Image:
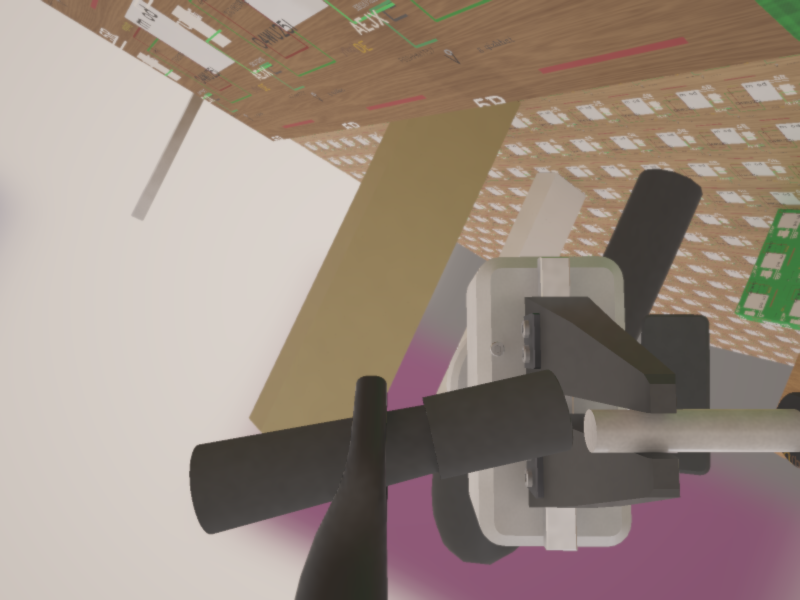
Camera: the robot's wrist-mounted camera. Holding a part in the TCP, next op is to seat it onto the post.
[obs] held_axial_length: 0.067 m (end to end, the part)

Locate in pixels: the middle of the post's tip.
[590, 430]

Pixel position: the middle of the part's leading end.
[559, 409]

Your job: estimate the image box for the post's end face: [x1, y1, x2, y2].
[584, 409, 596, 452]

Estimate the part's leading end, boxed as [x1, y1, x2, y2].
[545, 369, 573, 450]

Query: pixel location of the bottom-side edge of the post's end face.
[591, 452]

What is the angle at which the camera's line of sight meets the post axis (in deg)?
73°

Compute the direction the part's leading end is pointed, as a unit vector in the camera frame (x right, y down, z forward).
[0.98, -0.22, 0.02]

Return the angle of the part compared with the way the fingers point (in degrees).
83°

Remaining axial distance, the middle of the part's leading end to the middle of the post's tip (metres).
0.0080 m

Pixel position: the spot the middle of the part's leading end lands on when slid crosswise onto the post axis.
[549, 430]

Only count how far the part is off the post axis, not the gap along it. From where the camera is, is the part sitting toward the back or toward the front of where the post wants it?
front

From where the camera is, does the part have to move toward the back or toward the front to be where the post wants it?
back

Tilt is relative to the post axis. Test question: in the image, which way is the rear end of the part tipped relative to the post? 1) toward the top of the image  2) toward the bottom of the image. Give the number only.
2

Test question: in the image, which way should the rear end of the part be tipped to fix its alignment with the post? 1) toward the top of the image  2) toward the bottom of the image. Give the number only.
1

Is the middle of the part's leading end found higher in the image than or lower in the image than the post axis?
Higher

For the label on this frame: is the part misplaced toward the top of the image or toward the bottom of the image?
Top
